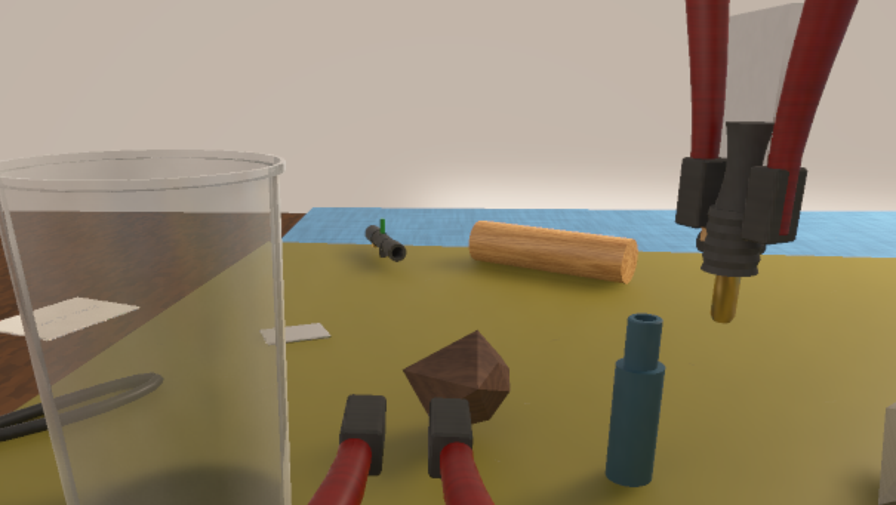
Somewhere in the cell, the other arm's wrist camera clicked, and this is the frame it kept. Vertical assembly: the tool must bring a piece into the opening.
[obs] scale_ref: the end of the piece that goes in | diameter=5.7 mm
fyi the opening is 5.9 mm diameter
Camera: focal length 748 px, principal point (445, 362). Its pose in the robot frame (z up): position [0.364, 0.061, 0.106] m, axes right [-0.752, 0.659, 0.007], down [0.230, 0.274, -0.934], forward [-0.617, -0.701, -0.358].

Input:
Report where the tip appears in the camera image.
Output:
(721, 320)
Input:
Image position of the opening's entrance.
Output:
(645, 317)
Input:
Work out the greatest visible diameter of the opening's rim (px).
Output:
23 px
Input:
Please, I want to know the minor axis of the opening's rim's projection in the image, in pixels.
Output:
7 px
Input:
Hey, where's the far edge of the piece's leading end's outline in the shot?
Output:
(721, 318)
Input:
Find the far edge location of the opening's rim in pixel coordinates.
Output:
(646, 314)
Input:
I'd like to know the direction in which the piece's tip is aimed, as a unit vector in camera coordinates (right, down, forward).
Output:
[-0.01, 0.93, 0.36]
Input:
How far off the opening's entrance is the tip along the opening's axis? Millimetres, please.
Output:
4.8 mm
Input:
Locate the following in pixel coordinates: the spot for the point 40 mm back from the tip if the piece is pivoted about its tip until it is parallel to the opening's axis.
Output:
(747, 147)
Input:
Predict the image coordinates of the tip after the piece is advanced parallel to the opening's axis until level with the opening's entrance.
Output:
(718, 339)
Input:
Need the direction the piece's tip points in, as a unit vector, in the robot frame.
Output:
[0.00, 0.00, -1.00]
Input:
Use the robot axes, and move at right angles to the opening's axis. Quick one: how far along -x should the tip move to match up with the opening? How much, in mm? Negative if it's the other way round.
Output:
1.1
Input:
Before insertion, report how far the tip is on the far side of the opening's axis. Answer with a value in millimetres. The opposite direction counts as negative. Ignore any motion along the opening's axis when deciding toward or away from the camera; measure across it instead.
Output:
-11.9
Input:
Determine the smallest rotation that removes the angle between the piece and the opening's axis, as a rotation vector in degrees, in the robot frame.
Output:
[0, 0, 0]
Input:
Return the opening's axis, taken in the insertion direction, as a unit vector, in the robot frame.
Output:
[0.00, 0.00, -1.00]
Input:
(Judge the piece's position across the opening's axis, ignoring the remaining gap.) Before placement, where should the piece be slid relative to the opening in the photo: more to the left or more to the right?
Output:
It should be slid more to the left.
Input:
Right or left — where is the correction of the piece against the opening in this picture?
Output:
Left
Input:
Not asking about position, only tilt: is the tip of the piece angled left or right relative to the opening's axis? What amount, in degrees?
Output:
0.0 degrees
